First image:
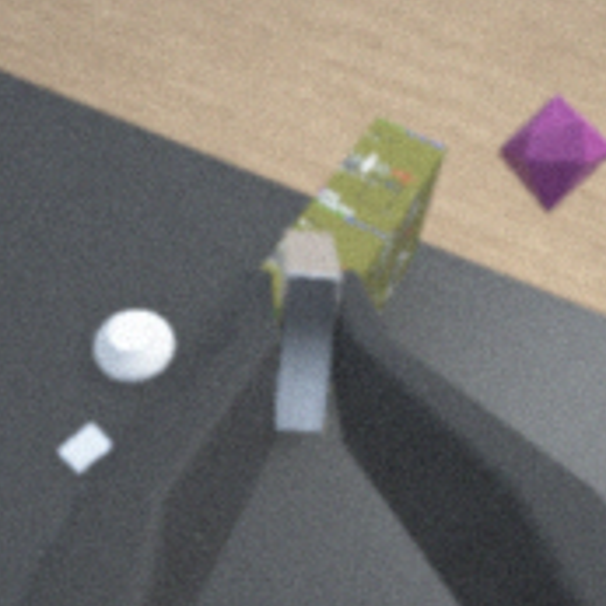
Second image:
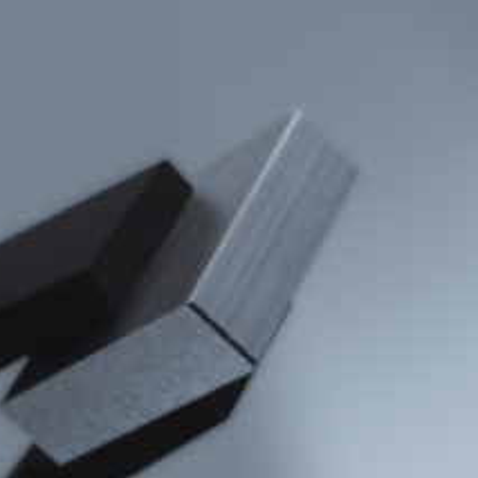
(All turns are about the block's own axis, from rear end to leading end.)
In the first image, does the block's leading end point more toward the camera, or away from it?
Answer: Away

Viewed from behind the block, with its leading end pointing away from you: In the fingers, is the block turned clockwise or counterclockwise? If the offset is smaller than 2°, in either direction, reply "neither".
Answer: Clockwise

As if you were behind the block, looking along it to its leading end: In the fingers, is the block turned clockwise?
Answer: Yes

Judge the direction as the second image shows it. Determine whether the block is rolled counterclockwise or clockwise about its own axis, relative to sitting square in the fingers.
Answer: Counterclockwise

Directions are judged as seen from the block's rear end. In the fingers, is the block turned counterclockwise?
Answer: No
